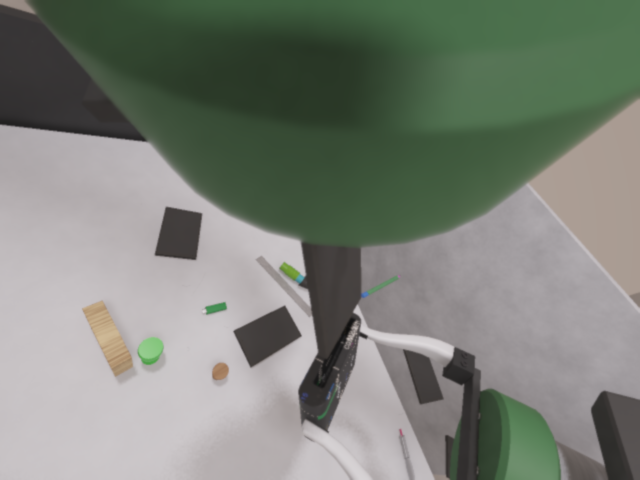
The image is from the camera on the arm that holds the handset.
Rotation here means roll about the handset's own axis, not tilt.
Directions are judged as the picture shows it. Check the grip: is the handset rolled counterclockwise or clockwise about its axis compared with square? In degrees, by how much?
clockwise, 29 degrees
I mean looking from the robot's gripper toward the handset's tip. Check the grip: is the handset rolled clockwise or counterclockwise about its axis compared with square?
clockwise
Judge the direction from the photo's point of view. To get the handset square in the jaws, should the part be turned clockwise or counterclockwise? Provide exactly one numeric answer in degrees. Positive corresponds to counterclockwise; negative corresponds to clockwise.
29
